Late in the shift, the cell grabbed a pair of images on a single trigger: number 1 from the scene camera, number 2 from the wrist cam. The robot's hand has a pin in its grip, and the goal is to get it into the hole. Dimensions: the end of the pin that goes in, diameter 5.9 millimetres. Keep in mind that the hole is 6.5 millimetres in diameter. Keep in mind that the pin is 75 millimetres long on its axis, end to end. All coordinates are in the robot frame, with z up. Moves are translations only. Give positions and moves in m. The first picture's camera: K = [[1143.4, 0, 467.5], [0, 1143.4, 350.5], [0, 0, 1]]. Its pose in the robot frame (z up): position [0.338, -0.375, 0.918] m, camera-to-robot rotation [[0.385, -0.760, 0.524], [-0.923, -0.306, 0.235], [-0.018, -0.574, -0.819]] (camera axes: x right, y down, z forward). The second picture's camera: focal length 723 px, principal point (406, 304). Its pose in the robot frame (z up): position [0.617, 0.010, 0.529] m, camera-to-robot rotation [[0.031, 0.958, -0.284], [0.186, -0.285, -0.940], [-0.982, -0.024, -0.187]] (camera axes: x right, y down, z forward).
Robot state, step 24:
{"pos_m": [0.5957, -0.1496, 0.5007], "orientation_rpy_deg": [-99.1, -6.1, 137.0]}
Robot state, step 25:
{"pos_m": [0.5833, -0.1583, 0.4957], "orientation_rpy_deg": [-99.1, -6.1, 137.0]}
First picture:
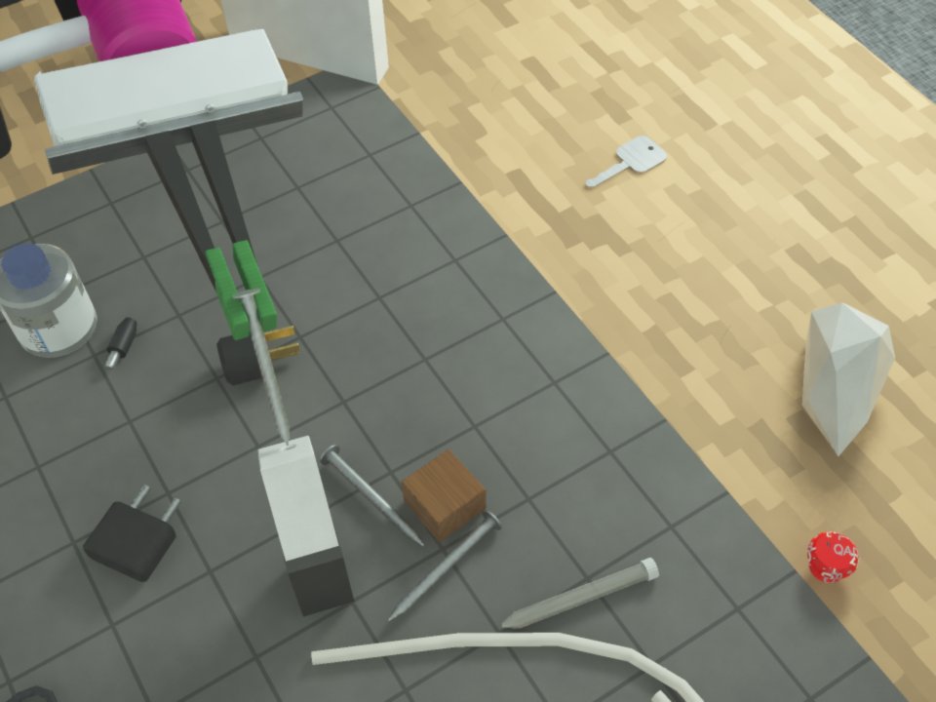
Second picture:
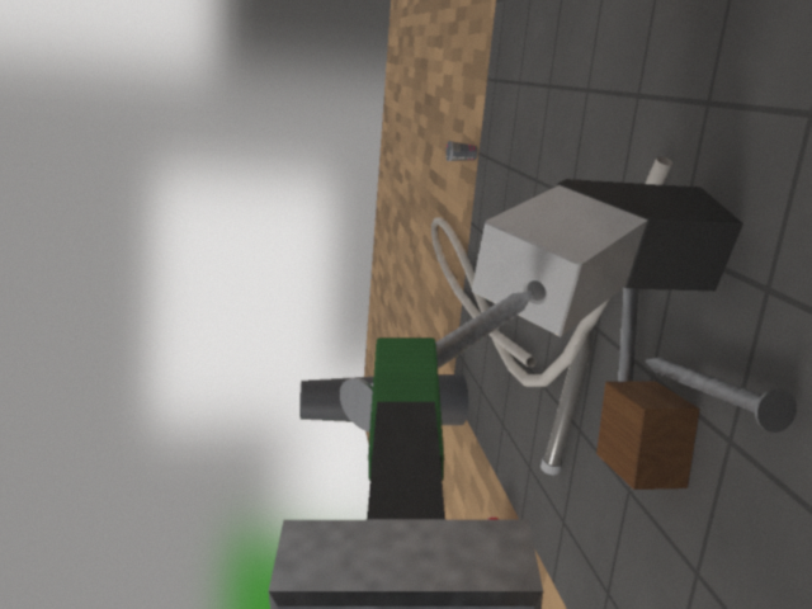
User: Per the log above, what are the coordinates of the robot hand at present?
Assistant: [0.5833, -0.1583, 0.4957]

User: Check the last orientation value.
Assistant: [-99.1, -6.1, 137.0]

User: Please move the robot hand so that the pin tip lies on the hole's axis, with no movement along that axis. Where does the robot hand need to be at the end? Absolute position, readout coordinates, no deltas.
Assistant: [0.5835, -0.1583, 0.4956]

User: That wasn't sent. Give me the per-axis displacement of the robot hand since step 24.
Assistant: [-0.0124, -0.0087, -0.0050]
